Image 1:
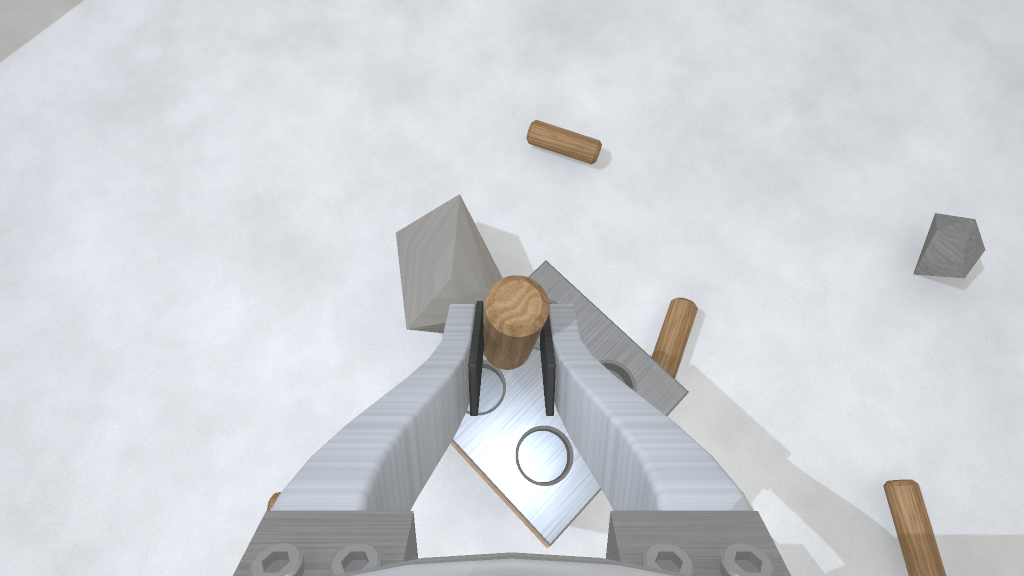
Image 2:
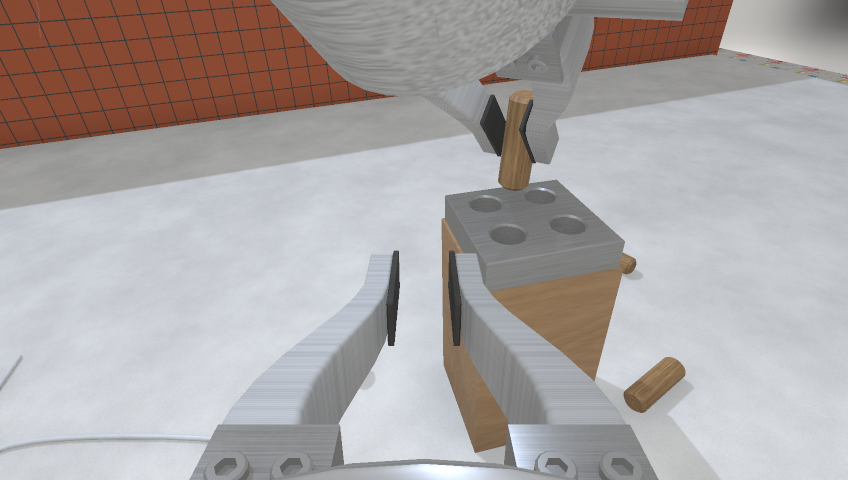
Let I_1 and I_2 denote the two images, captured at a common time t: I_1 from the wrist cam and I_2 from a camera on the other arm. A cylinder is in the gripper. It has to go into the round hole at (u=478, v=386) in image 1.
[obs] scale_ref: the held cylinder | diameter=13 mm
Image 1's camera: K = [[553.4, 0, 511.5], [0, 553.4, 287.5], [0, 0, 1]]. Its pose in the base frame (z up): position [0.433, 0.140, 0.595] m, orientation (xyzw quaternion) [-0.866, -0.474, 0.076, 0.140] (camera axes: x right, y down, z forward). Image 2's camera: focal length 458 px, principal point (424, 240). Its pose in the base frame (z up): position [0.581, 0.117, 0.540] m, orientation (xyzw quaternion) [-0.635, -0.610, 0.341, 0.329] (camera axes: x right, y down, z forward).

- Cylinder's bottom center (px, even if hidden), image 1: (506, 346)
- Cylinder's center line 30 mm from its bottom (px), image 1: (514, 315)
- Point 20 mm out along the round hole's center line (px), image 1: (473, 374)
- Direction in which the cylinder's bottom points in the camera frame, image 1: [-0.07, 0.32, 0.94]
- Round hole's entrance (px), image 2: (485, 203)
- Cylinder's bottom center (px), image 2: (512, 185)
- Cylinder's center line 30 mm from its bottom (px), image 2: (523, 116)
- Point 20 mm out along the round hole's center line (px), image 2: (487, 159)
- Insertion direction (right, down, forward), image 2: [0.03, 0.83, 0.55]
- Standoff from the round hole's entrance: 6.0 mm
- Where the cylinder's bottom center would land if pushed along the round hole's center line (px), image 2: (511, 197)
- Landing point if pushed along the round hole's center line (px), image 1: (506, 351)
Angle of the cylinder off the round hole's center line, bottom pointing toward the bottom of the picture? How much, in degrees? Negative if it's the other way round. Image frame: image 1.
1
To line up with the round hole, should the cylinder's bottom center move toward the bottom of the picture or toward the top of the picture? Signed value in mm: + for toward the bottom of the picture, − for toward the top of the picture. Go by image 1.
9.7
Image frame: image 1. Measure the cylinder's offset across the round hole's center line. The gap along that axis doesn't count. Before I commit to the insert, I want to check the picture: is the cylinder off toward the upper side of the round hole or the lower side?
It's off toward the upper side in the picture.
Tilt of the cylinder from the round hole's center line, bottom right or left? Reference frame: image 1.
Left
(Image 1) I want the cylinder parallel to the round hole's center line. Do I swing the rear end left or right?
Left
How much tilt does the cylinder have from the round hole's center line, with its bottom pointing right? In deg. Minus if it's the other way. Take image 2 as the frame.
-4
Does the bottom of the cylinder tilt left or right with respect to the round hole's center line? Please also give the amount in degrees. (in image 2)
Left, 4°
